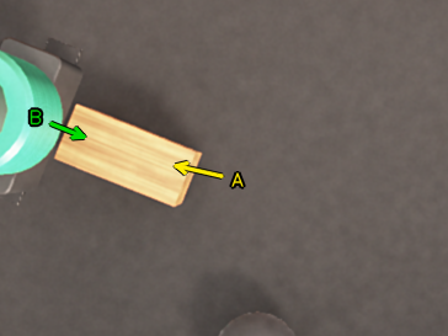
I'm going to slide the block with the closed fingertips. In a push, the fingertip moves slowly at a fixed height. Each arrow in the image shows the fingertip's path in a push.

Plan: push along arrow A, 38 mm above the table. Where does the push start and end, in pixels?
From [221, 176] to [176, 165]

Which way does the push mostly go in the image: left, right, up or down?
left

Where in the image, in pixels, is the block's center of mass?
[130, 155]

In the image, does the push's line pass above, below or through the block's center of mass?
Through it

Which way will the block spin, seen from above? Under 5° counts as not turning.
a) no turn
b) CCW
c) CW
a
